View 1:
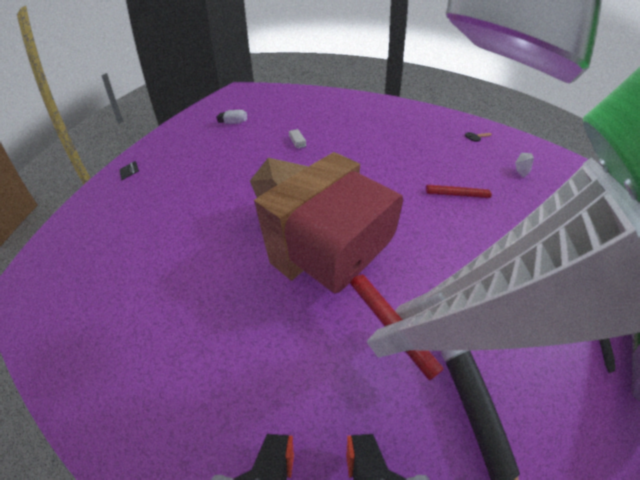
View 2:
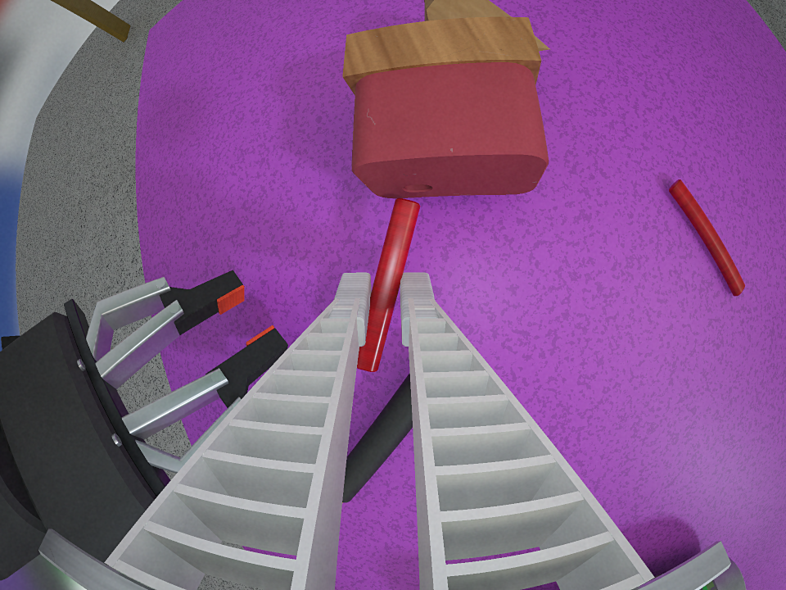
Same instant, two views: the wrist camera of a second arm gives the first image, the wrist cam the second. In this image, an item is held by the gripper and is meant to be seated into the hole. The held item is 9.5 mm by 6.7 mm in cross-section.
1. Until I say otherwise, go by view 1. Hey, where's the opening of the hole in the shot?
(355, 267)
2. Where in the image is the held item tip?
(356, 278)
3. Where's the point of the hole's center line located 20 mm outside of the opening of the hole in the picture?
(386, 288)
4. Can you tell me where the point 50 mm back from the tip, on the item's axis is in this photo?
(418, 352)
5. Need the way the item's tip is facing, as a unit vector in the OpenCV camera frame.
[-0.53, -0.64, 0.56]
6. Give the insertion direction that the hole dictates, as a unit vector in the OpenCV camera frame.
[-0.73, -0.49, 0.47]
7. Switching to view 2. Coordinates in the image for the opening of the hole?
(417, 188)
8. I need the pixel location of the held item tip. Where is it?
(408, 201)
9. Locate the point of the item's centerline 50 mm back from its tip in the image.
(374, 333)
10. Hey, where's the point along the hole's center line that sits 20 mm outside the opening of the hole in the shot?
(418, 242)
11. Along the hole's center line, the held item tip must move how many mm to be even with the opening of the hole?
4 mm
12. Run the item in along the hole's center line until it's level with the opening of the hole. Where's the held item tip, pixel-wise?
(408, 191)
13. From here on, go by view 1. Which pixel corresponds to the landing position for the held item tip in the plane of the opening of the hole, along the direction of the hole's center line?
(350, 274)
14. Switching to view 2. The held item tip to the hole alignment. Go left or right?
Right
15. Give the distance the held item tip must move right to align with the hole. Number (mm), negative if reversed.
+3
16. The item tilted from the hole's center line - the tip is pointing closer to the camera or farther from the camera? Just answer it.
Closer
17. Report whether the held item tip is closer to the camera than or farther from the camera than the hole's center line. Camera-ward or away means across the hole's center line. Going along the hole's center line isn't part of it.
Farther
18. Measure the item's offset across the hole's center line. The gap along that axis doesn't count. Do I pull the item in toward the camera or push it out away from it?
Pull it in toward the camera, 3 mm.
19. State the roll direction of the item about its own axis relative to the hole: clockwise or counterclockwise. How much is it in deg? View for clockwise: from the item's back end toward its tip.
Clockwise, 14°
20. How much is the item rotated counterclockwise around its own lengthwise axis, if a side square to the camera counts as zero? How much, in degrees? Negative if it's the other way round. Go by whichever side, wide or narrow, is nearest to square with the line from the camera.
+1
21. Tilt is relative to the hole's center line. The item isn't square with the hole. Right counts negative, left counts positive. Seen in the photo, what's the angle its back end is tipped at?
15°
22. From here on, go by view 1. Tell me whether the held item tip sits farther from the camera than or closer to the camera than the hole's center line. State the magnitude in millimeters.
0 mm
